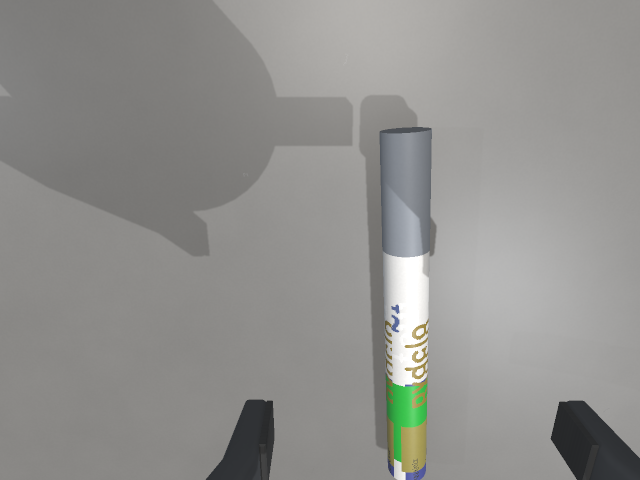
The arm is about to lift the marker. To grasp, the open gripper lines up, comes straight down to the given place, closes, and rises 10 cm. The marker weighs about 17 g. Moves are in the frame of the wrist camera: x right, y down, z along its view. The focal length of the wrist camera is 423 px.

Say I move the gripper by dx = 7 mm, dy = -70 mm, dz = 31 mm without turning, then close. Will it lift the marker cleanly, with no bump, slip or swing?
Yes.
